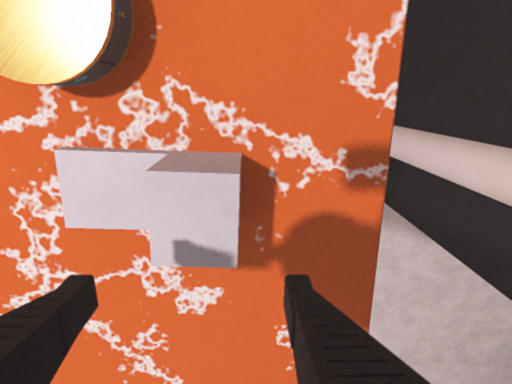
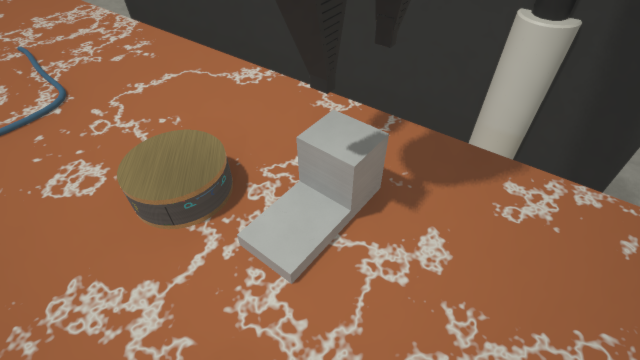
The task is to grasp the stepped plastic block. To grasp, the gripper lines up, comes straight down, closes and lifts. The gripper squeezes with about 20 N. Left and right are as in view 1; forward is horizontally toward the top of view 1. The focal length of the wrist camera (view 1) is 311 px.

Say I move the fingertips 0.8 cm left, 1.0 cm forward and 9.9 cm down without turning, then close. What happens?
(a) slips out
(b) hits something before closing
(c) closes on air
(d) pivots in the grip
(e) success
e

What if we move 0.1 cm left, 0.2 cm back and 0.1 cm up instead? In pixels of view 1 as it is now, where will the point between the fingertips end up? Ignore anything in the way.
[187, 298]

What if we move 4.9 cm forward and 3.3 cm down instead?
[197, 140]

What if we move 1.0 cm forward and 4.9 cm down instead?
[206, 214]
